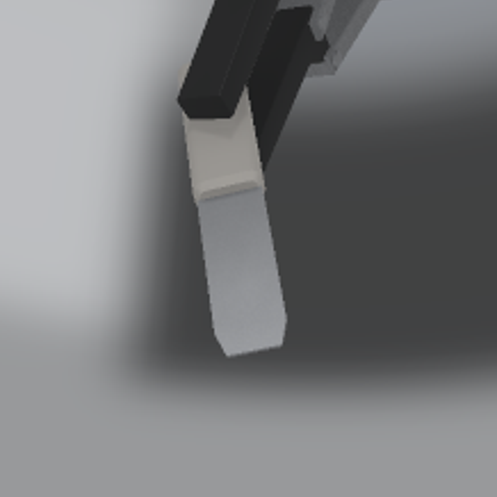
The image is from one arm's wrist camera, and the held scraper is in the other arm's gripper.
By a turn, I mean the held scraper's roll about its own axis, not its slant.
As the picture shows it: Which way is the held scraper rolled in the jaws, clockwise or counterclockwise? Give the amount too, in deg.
Clockwise, 16°
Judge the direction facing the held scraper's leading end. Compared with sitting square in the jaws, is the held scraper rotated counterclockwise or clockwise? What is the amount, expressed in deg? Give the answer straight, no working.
Clockwise, 16°
